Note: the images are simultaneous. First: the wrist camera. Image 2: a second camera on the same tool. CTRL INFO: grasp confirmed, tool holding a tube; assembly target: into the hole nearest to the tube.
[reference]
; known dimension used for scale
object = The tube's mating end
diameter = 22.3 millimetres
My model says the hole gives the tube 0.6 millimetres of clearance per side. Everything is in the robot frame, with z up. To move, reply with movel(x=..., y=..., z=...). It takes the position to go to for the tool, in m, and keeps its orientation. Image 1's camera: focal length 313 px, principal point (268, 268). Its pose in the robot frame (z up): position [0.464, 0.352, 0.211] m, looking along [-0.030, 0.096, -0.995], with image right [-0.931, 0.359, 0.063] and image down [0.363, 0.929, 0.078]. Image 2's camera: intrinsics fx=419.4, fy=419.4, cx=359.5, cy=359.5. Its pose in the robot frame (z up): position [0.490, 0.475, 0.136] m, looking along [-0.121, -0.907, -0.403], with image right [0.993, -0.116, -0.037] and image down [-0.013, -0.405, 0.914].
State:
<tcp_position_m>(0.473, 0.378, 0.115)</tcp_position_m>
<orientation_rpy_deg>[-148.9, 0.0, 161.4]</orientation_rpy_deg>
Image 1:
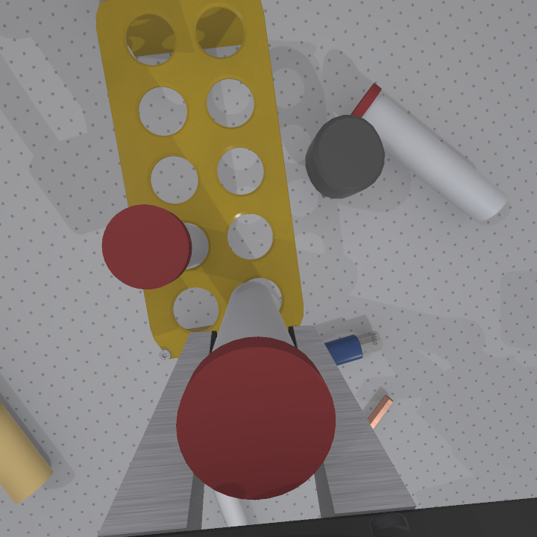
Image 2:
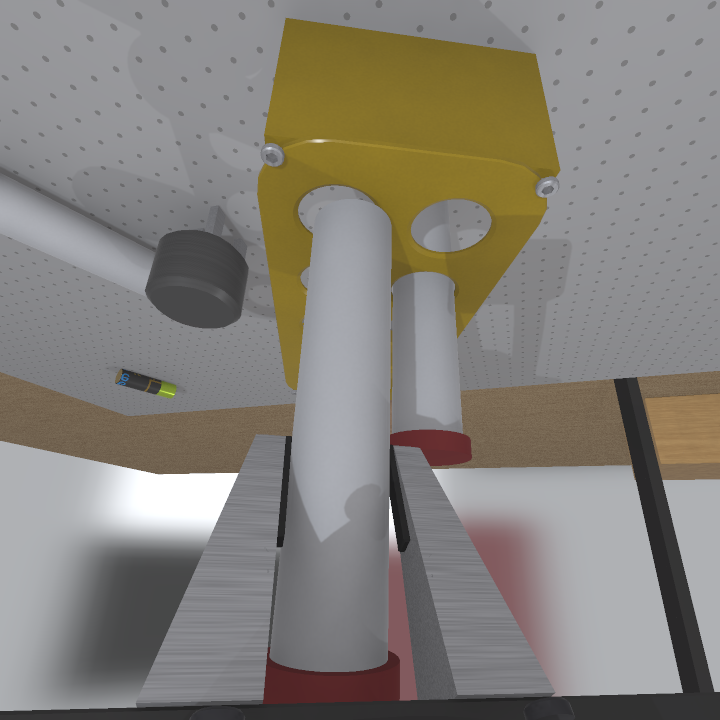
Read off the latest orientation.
[-148.9, 0.0, 161.4]

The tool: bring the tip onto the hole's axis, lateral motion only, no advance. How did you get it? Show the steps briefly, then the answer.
Now at (0.473, 0.378, 0.115)
Move by (-0.004, 0.001, 0.000)
x: 0.473 - 0.004 = 0.469
y: 0.378 + 0.001 = 0.379
z: 0.115 + 0.000 = 0.115
Answer: movel(x=0.469, y=0.379, z=0.115)
